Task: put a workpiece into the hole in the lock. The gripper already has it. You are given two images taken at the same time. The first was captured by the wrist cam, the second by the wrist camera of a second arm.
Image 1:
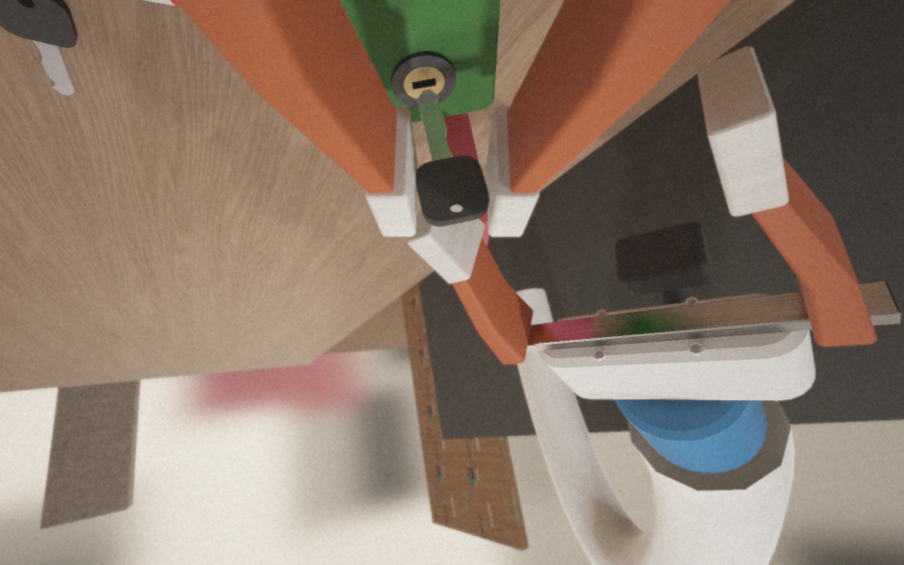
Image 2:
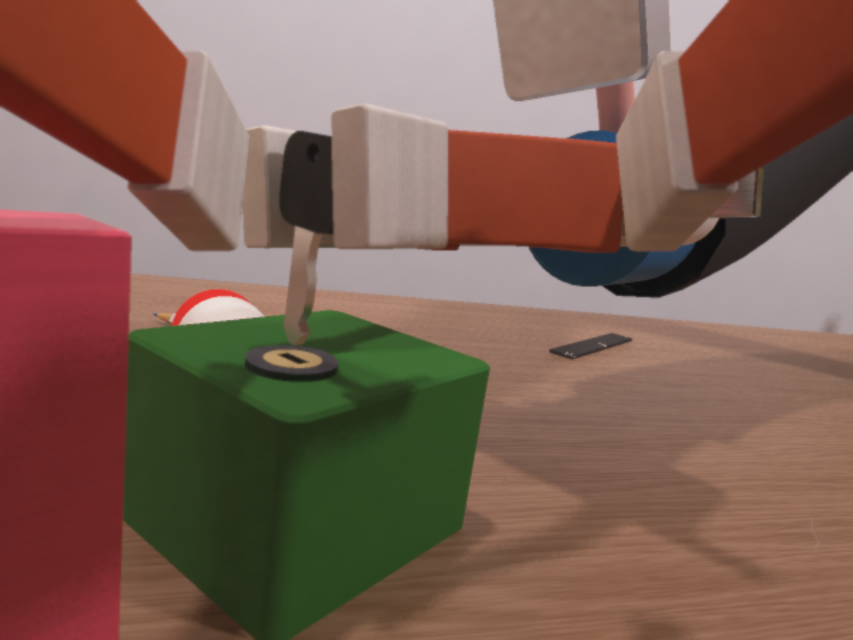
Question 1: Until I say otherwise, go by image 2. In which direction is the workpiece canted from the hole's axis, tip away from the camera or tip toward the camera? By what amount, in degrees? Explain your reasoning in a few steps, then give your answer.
If it were straight, the workpiece would be seen about 74° from end-on
It's seen about 71° from end-on
Its tail end leans 74 - 71 = 3° toward the camera, so its tip points away from the camera
So: 3 degrees away
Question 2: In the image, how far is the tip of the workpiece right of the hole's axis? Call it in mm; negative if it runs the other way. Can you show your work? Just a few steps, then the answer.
Tip at (295, 343), hole at (292, 358)
Gap along the axis ≈ 3.7 mm
Pushed straight in, it lands at (294, 358)
Its miss has a component of 1.3 px right
Scale that way ≈ 4.56 px/mm
Offset = 1.3 / 4.56 = 0.3 mm
So: 0.3
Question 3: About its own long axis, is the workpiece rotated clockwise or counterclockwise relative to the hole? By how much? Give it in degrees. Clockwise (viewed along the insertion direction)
3 degrees clockwise
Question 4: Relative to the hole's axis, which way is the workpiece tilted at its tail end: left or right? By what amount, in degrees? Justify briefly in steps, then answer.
Tip at (295, 343)
30 mm back along its center line: (312, 209)
If it were straight, that would be at (308, 207)
The difference has a component of 3.7 px right
At about 4.85 px/mm, that's 3.7 / 4.85 = 0.8 mm
Its tail end leans asin(0.8 / 30) = 2° that way, so its tip points left
So: 2 degrees right
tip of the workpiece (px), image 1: (426, 92)
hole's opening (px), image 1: (424, 83)
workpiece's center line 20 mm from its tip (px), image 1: (440, 145)
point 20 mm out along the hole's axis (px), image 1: (434, 136)
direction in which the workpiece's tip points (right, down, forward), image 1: [-0.22, -0.93, 0.28]
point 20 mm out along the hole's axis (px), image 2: (301, 271)
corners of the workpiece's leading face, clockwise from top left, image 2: (288, 342), (297, 341), (303, 344), (294, 345)
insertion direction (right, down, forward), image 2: [-0.14, 0.96, 0.22]
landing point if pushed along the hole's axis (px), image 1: (424, 83)
